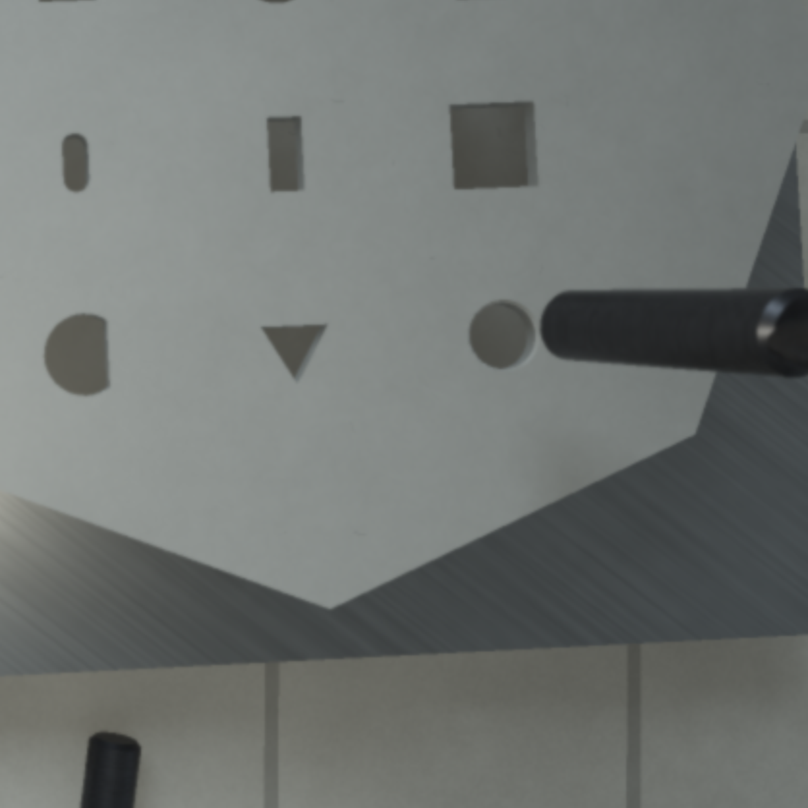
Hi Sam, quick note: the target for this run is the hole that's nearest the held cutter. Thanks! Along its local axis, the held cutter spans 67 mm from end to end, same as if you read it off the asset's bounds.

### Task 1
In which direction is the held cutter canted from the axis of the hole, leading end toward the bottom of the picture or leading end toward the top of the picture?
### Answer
up
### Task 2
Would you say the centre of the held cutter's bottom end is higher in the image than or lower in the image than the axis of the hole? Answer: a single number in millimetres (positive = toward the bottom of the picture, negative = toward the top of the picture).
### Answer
-0.2
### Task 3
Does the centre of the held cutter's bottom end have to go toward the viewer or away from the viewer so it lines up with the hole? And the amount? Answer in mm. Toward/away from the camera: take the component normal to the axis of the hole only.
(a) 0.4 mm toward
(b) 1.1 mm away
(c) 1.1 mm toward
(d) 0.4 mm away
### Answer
b
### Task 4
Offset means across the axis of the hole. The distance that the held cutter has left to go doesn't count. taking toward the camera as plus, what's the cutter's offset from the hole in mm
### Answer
+1.1 mm
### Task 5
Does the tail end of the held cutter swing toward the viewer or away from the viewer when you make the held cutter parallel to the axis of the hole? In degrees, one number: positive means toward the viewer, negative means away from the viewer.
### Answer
6.4
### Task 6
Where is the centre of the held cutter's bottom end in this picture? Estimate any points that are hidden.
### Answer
[567, 325]
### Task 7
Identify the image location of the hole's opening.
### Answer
[504, 335]
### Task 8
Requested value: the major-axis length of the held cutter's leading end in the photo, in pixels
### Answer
57 px
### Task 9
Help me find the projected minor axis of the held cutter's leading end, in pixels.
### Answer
50 px
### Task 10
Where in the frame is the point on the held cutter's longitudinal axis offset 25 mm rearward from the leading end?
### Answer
[756, 331]
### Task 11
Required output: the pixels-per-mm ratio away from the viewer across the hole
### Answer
8.0
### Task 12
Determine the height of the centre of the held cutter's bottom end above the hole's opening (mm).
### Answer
15.9 mm
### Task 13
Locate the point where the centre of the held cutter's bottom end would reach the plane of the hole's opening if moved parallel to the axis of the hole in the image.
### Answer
[495, 335]
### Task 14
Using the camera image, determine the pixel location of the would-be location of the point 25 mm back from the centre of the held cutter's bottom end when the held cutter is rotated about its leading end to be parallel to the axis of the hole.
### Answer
[724, 302]
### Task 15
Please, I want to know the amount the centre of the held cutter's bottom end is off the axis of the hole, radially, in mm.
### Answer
1.1 mm
